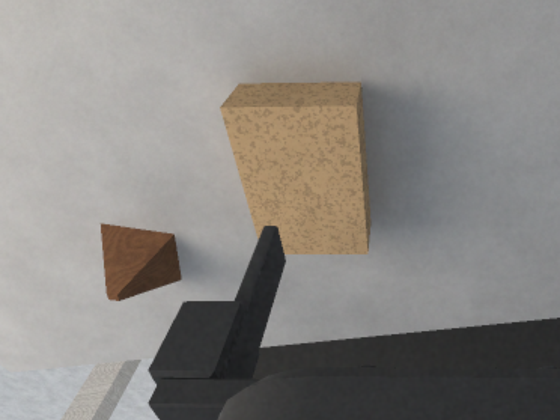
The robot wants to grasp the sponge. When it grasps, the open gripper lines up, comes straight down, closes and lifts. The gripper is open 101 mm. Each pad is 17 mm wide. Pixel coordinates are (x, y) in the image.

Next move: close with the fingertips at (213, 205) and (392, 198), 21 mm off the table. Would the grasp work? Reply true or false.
true
